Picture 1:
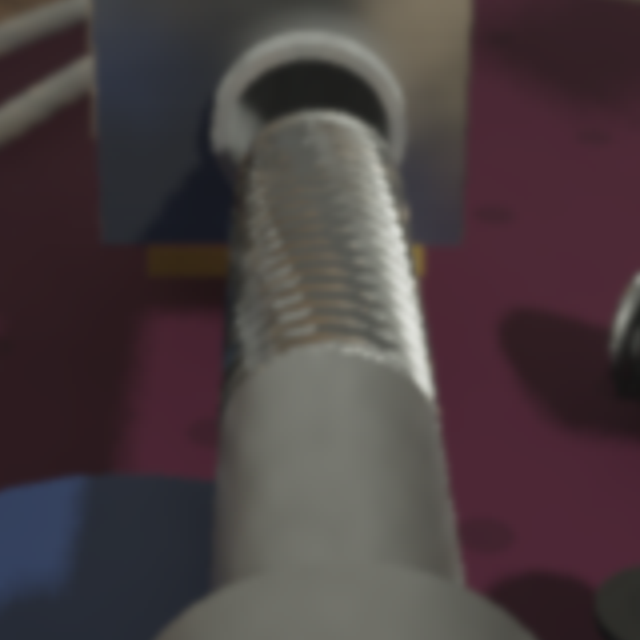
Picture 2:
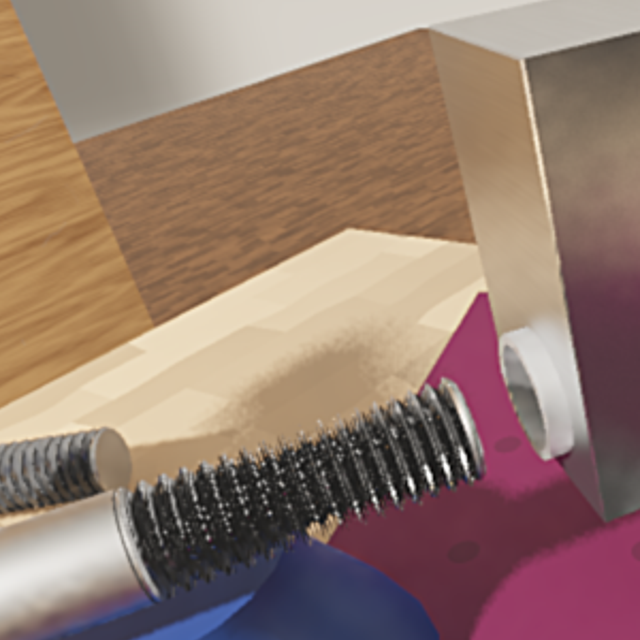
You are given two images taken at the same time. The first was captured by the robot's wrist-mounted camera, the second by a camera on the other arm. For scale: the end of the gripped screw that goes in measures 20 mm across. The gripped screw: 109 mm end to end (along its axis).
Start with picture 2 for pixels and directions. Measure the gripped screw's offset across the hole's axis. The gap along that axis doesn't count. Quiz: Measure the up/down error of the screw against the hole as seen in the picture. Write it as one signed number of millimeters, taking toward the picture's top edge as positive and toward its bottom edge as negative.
-2 mm
